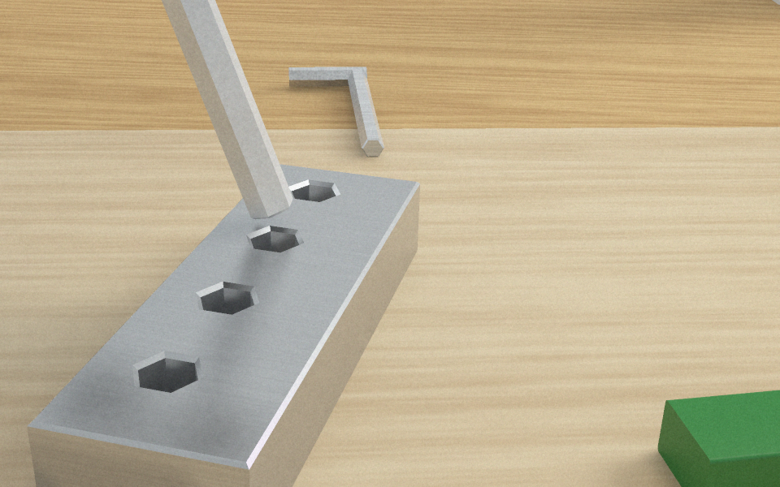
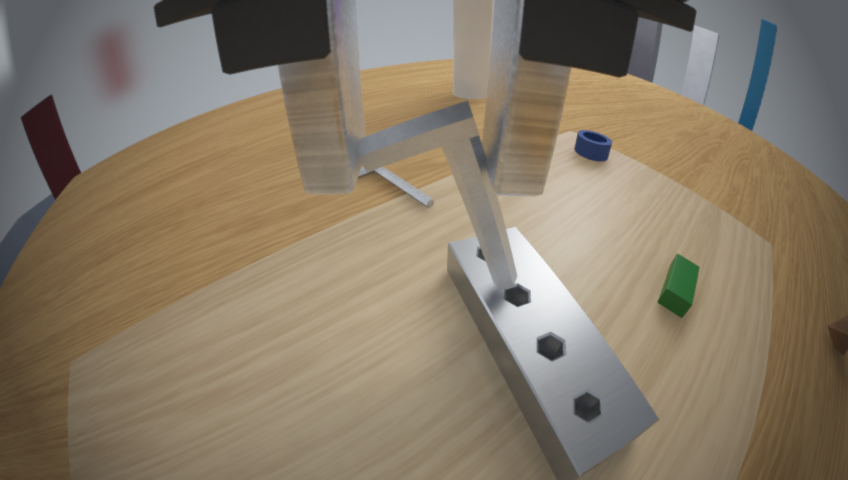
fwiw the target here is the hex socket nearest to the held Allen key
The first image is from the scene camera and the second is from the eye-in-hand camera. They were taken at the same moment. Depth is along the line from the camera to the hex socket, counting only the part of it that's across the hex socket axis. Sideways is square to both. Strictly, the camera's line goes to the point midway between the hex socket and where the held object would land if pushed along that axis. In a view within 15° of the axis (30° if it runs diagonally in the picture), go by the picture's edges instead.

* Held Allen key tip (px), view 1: [273, 210]
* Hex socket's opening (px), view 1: [274, 238]
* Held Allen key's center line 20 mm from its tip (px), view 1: [238, 123]
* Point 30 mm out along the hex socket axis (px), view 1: [271, 100]
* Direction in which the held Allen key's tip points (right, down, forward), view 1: [0.32, 0.88, 0.35]
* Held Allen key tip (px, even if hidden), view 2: [505, 279]
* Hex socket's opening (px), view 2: [517, 294]
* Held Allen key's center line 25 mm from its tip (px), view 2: [493, 239]
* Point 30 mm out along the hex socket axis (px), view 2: [533, 235]
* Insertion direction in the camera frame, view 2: [0.02, 0.76, 0.65]
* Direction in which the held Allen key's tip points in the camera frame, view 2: [0.36, 0.63, 0.69]
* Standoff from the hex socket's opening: 3 mm
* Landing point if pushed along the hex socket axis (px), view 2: [504, 285]
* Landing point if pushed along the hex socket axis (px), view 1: [273, 224]
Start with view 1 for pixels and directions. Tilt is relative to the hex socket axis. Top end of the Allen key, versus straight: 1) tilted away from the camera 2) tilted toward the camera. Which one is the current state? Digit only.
1
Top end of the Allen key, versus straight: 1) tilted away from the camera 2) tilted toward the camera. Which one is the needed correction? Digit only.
2
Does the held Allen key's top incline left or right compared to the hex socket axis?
Left
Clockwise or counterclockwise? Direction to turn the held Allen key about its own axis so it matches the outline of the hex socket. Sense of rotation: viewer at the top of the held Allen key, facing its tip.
Counterclockwise
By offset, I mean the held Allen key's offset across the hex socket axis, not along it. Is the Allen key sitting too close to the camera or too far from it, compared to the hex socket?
Too far
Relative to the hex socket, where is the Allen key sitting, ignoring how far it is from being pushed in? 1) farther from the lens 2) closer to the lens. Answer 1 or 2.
1
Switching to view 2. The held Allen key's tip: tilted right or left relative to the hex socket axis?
Right
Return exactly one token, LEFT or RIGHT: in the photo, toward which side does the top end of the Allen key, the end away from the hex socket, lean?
LEFT
